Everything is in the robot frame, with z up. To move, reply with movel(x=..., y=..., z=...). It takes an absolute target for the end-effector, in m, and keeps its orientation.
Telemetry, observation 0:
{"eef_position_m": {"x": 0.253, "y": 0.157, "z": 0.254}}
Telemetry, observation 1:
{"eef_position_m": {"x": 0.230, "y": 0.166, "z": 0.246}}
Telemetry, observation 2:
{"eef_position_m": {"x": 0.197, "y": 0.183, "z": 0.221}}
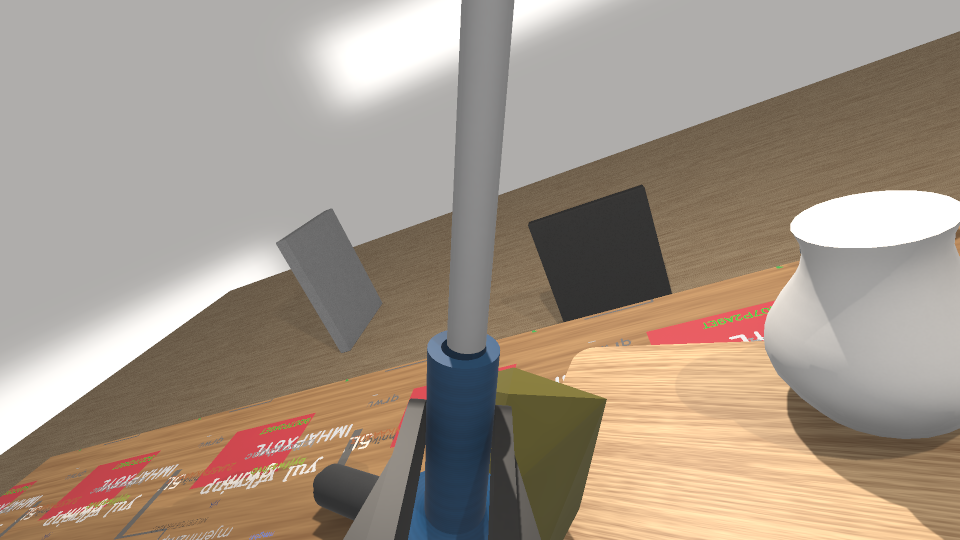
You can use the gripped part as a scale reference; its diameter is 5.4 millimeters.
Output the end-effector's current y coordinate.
0.183 m
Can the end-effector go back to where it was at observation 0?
movel(x=0.253, y=0.157, z=0.254)
